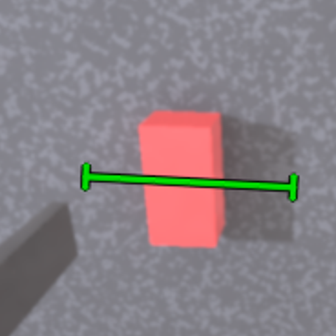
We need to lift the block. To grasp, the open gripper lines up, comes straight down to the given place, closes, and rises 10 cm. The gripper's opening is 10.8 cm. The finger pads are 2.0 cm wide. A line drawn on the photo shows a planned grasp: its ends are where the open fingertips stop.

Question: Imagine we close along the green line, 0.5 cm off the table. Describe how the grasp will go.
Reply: It's held firmly, and lifts cleanly.
